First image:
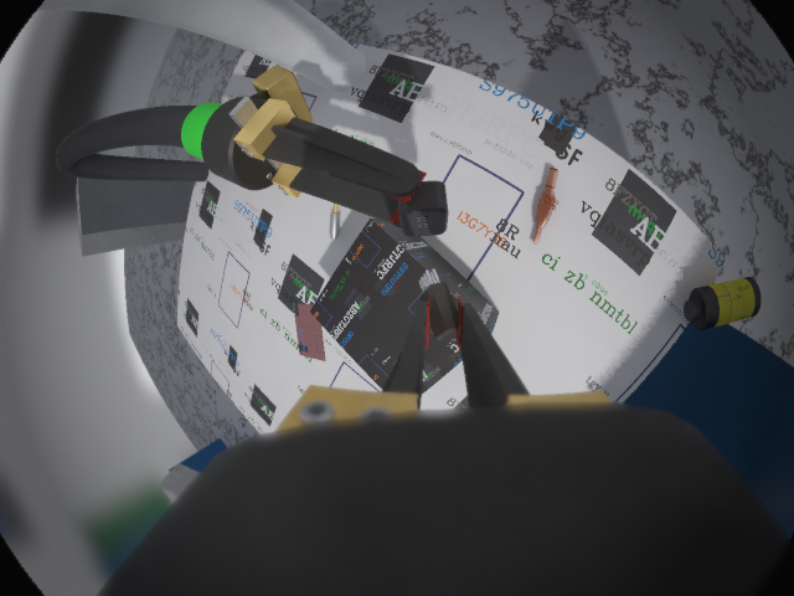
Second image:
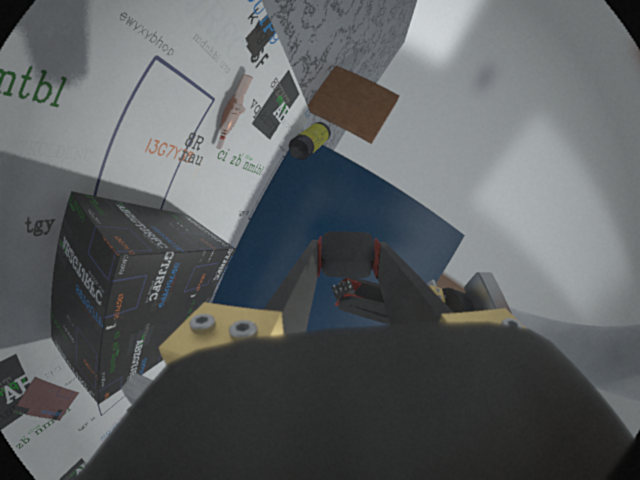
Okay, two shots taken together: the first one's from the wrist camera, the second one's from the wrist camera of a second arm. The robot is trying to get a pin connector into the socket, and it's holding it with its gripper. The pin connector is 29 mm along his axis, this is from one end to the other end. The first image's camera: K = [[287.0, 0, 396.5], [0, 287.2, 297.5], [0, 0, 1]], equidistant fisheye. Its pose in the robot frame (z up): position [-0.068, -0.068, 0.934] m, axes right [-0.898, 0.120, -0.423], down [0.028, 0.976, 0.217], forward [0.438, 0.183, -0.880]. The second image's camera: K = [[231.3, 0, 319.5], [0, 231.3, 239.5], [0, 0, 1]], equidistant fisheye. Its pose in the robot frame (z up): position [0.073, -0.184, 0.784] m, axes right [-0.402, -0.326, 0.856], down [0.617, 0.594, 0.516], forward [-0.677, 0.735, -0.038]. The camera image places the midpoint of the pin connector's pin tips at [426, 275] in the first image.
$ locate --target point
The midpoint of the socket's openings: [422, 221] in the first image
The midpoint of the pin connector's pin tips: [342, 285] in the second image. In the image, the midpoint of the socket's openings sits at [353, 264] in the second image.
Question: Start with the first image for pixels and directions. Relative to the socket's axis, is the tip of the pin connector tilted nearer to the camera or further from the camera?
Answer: further

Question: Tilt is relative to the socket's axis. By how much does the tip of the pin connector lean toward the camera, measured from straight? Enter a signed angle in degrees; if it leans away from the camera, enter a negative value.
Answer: -6°

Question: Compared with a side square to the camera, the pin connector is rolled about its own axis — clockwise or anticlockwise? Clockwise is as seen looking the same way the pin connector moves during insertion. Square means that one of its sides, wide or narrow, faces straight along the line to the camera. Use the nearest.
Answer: clockwise

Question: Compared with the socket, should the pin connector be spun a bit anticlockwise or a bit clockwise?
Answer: anticlockwise

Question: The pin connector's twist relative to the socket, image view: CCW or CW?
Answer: CW

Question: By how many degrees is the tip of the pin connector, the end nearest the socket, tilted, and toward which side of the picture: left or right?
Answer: 17° to the left

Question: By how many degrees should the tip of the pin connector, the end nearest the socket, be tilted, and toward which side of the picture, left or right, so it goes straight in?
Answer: 17° to the right

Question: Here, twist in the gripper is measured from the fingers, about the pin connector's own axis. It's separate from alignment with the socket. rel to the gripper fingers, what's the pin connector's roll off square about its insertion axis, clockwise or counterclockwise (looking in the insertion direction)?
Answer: clockwise

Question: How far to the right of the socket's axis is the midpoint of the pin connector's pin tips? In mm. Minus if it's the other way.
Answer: 0.3

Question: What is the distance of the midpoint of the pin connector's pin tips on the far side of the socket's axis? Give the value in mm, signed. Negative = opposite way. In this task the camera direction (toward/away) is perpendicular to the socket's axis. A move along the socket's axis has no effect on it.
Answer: 6.1

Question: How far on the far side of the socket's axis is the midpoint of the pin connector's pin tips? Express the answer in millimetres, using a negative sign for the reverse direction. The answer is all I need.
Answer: 6.1
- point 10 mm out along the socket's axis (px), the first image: [423, 240]
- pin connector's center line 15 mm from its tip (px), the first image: [437, 303]
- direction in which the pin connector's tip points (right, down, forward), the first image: [-0.31, -0.90, 0.30]
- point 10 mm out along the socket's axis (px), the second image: [352, 273]
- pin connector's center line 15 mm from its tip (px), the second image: [343, 290]
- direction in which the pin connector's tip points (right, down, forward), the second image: [-0.15, -0.44, -0.88]
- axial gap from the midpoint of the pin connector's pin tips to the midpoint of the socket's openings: 24.9 mm
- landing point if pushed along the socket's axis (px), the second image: [343, 263]
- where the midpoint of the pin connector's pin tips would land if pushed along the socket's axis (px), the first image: [423, 226]

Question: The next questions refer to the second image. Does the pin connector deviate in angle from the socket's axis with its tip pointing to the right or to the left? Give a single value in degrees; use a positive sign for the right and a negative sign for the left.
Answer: -4

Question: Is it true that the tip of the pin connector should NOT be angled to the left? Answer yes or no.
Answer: yes
